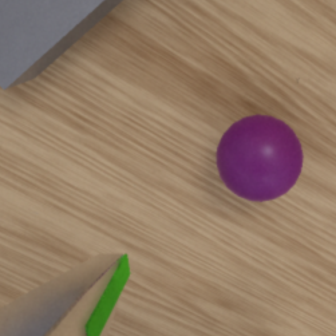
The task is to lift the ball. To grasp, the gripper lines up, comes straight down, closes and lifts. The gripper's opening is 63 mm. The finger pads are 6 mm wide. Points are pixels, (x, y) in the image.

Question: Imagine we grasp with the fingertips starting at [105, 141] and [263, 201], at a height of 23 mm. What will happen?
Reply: A finger hits the ball on the way in.
